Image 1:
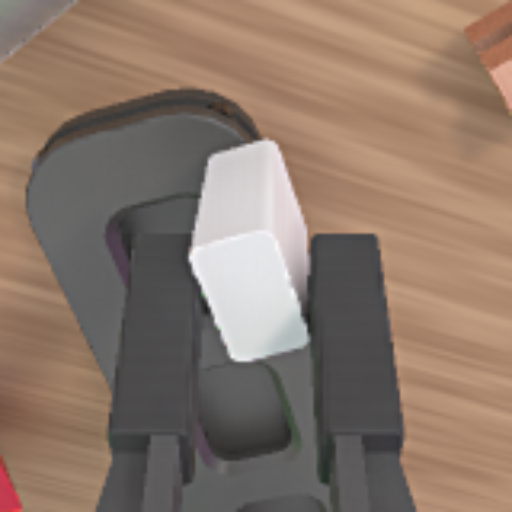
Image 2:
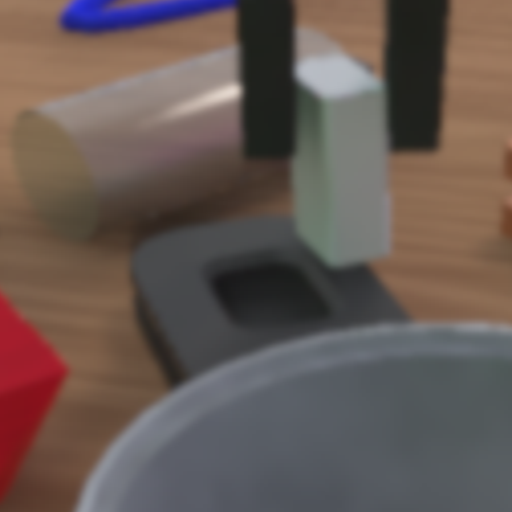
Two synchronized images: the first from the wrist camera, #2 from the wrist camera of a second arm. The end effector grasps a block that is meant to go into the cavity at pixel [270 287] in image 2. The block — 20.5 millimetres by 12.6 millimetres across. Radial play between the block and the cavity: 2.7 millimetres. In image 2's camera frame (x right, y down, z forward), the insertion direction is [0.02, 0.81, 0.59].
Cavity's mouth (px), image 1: (179, 268)
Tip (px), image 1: (258, 198)
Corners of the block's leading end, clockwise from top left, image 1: (204, 156), (274, 135), (310, 238), (243, 256)
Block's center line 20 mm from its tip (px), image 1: (254, 256)
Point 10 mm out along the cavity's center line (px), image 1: (174, 300)
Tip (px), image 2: (342, 242)
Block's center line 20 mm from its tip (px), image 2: (338, 142)
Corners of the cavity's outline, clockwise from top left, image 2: (204, 264), (293, 248), (339, 310), (244, 328)
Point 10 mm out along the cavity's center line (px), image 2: (268, 237)
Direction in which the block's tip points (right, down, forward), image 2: [0.06, 0.83, 0.55]
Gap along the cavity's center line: 1 mm
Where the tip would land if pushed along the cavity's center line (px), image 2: (342, 246)
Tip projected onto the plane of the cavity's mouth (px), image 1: (258, 196)

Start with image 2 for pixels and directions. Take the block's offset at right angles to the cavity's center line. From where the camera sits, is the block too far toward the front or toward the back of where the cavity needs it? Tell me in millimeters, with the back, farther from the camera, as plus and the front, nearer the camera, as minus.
+16 mm

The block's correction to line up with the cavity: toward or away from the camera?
Toward

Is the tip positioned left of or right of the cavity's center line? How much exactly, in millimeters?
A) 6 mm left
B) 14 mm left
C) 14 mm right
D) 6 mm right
C

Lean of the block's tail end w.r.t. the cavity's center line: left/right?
Left

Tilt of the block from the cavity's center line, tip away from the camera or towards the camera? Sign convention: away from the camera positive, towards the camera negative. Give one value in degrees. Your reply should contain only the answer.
-3

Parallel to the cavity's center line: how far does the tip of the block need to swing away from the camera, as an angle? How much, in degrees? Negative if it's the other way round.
3

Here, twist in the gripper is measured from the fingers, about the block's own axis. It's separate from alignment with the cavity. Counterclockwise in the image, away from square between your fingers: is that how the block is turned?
Yes

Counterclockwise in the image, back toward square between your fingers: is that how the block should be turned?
No

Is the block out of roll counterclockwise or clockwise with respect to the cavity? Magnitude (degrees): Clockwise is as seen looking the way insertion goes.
2° counterclockwise
